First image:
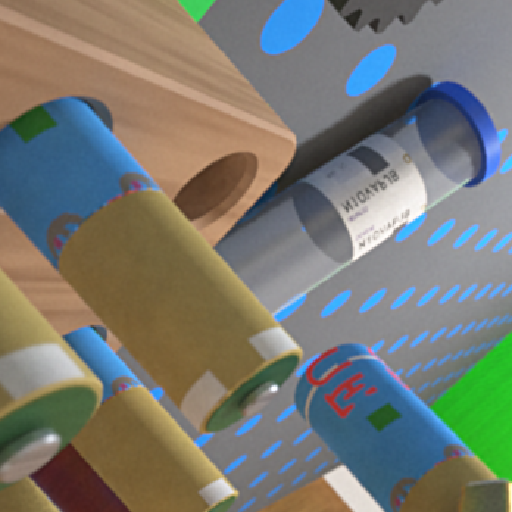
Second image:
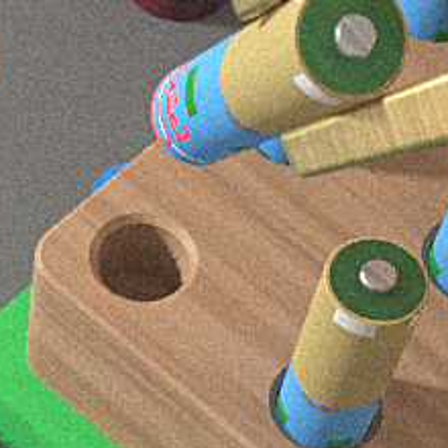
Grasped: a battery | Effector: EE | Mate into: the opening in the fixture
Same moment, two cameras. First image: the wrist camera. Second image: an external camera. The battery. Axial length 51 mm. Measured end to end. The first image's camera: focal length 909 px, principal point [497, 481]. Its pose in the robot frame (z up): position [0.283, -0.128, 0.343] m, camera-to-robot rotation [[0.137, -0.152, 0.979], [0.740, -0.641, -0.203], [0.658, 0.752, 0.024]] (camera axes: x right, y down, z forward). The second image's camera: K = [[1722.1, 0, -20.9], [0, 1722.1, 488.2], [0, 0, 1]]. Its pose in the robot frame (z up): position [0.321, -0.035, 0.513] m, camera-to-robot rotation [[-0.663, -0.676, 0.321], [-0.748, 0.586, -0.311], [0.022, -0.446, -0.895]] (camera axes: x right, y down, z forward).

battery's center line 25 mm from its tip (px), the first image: [432, 487]
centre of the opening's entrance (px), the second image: [143, 257]
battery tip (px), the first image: [335, 382]
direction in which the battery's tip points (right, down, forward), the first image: [-0.61, -0.62, 0.49]
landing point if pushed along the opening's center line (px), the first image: [187, 214]
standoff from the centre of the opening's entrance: 33.0 mm

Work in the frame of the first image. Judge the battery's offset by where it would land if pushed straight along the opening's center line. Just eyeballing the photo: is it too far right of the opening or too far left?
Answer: It's too far left.

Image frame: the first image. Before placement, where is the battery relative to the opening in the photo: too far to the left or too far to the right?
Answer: It's too far to the left.
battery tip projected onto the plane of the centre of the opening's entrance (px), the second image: [169, 248]
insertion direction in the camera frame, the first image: [-0.66, -0.75, -0.02]
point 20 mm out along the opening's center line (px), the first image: [301, 296]
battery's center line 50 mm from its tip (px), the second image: [352, 37]
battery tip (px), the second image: [198, 115]

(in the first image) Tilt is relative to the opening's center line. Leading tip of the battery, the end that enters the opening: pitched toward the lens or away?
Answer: Away

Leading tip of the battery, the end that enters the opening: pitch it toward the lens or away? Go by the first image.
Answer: Toward the lens
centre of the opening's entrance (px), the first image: [212, 194]
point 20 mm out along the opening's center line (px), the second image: [158, 181]

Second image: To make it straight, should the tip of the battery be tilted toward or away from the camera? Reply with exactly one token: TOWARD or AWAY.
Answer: TOWARD
